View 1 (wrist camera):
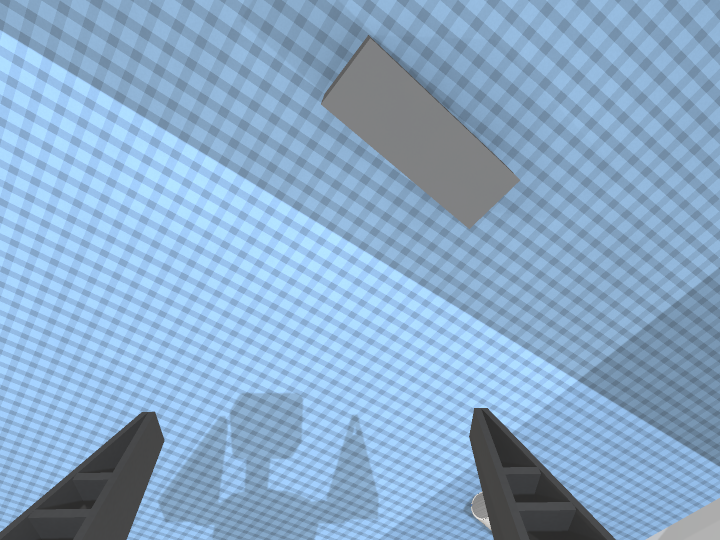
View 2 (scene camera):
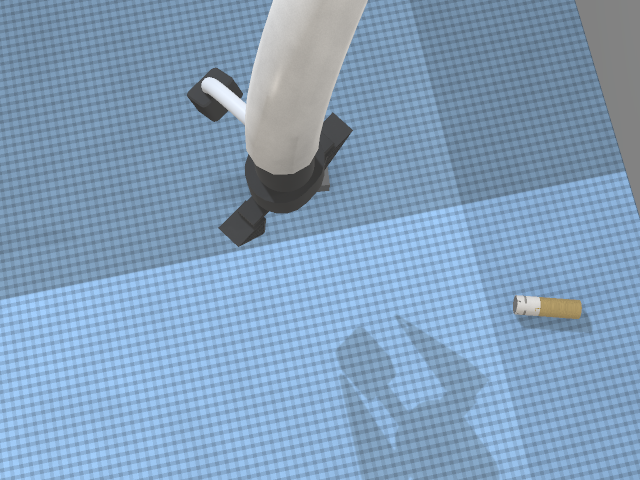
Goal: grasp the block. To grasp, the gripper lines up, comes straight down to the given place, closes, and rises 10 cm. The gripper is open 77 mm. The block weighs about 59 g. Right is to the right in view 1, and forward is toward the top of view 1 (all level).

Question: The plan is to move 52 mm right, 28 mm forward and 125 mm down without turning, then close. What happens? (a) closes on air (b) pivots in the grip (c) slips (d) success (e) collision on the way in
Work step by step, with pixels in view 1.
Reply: Open fingertips: (362, 162) and (529, 161)
Their height above the table: 10 mm
Way in: clear.
The fingers overlap it by 16 mm from their tips.
Width at the pads: 58 mm
Once gripped, the pads press on it about 5° from head-on.
Weight: about 59 g
Center of mass: (421, 136), 19 mm horizontally from the middle of where it's gripped
The pads can hold that.
Answer: d

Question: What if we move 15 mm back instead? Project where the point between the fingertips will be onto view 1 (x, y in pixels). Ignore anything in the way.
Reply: (319, 464)

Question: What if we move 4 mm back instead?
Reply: (317, 436)

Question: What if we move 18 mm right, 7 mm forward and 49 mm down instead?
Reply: (378, 290)

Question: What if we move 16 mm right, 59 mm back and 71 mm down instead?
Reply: (368, 387)
